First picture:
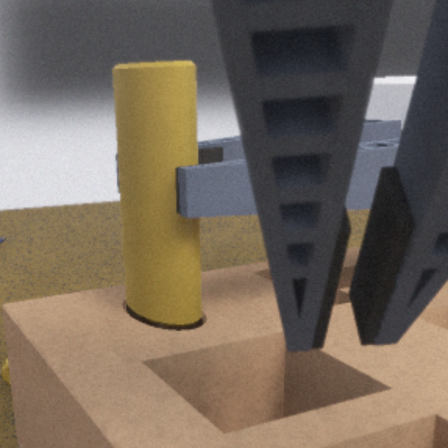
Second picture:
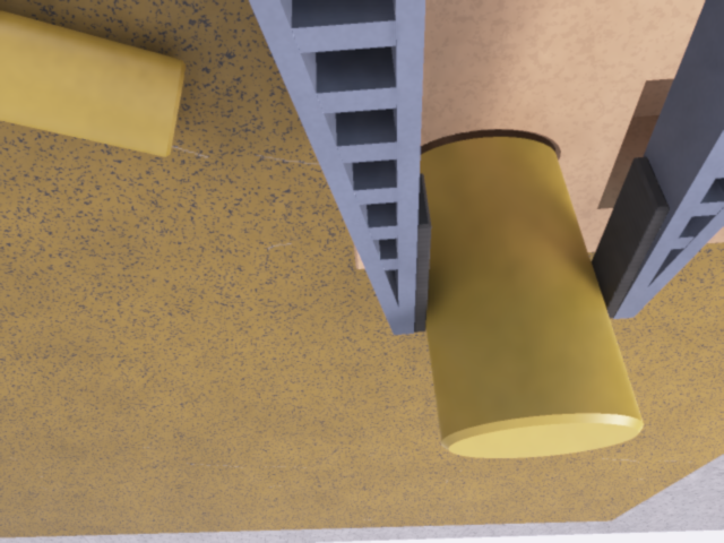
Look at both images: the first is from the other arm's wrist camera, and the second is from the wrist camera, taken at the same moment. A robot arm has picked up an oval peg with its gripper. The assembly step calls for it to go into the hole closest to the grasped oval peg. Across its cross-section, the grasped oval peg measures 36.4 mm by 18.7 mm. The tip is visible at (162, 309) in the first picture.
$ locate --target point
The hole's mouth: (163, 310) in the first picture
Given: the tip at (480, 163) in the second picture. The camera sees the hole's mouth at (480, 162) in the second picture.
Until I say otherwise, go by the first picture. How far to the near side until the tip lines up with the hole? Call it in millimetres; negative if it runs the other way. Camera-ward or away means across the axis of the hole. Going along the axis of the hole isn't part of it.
0
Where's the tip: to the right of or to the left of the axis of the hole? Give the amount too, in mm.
0 mm
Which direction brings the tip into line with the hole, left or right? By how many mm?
0 mm
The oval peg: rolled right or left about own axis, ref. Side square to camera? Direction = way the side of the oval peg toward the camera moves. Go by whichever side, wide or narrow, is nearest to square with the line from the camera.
Right
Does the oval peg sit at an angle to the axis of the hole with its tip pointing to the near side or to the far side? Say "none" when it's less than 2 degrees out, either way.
none
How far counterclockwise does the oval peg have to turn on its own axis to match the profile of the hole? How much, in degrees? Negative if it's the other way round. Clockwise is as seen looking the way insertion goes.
0.0
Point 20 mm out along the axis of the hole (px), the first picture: (160, 244)
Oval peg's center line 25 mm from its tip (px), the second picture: (498, 244)
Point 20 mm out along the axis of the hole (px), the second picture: (494, 225)
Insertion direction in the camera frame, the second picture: [-0.06, -0.82, 0.57]
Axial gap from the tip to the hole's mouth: 0 mm
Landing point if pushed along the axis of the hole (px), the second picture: (480, 162)
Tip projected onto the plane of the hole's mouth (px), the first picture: (162, 310)
